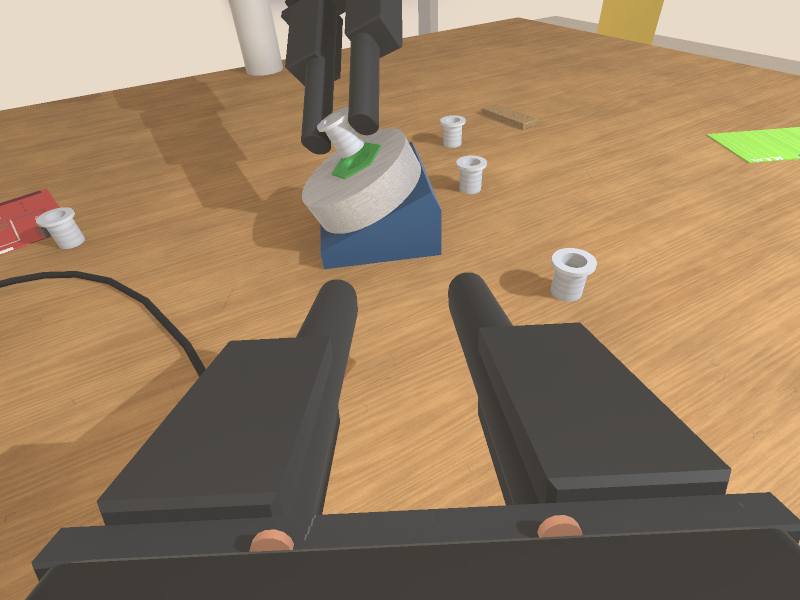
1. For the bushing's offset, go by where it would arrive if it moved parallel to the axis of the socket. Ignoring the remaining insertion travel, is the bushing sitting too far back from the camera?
Yes.

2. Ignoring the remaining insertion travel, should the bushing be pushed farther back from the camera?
No.

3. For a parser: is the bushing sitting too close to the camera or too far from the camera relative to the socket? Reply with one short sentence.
It is too far from the camera.

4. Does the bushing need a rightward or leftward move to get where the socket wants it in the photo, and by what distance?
Leftward, 1.3 mm

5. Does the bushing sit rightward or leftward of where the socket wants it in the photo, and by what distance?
Rightward, 1.3 mm

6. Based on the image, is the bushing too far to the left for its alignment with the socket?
No
